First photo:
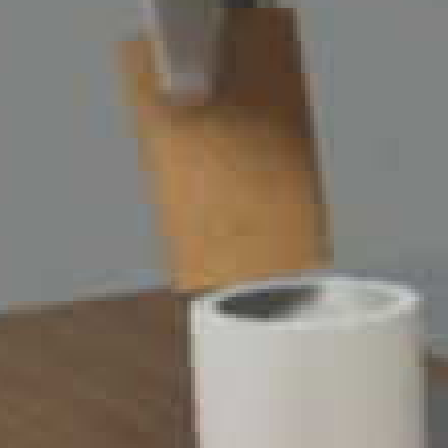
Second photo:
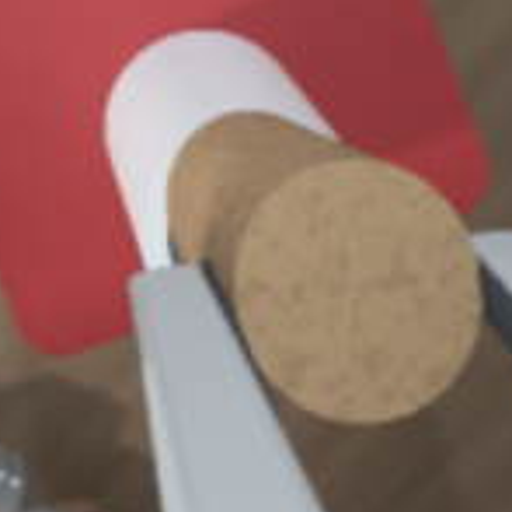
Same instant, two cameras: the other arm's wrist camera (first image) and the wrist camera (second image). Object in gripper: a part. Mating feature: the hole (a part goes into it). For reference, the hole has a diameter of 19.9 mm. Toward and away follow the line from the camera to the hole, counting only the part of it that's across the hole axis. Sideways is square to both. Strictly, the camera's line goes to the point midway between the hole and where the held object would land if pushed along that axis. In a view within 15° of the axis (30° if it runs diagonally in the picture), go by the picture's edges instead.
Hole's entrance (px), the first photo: (304, 301)
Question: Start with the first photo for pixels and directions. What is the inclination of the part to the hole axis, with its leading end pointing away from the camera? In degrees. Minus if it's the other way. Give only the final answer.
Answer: -7.1
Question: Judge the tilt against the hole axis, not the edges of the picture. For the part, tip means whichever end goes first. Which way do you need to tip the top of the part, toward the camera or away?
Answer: toward
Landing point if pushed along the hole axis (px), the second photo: (244, 187)
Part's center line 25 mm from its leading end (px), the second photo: (346, 279)
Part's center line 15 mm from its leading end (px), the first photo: (226, 140)
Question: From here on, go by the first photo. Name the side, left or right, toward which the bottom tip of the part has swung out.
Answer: right
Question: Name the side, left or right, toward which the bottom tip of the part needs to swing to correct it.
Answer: left
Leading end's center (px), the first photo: (252, 275)
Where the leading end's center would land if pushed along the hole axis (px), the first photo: (254, 304)
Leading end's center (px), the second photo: (252, 201)
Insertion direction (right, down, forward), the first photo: [0.06, 0.99, 0.13]
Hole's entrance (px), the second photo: (262, 236)
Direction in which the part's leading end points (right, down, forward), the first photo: [0.19, 0.98, 0.00]
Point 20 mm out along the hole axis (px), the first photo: (295, 119)
